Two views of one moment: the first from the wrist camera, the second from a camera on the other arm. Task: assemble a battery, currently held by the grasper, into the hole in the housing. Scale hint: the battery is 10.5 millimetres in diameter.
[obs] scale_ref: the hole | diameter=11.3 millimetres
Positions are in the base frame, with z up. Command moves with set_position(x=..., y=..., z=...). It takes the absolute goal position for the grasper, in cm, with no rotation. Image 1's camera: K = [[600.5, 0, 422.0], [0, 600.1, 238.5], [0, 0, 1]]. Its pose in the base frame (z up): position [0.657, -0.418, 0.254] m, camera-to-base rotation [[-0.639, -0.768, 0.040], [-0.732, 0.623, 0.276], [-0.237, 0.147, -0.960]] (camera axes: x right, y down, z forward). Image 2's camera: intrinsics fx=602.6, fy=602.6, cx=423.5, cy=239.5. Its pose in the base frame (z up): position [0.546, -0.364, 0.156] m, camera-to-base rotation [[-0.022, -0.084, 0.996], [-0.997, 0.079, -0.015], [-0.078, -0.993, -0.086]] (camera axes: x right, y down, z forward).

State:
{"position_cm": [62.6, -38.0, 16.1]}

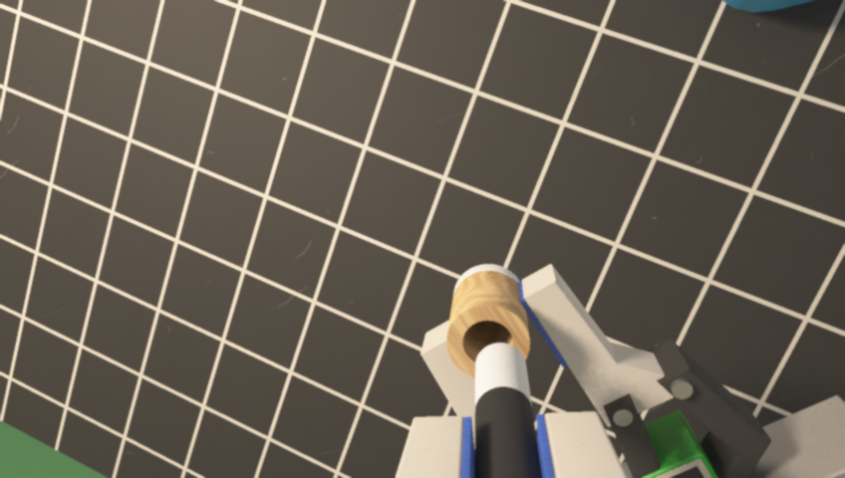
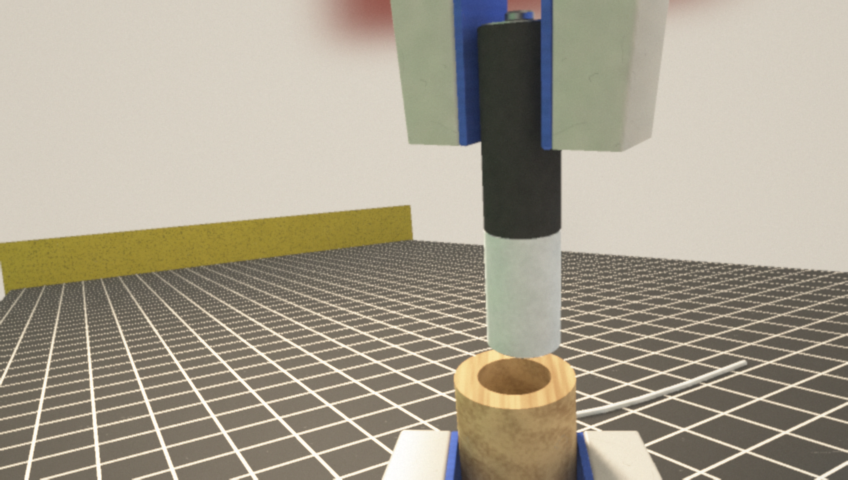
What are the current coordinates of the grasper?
[62.6, -38.0, 16.1]
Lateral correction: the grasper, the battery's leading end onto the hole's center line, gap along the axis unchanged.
set_position(x=62.9, y=-37.9, z=16.2)
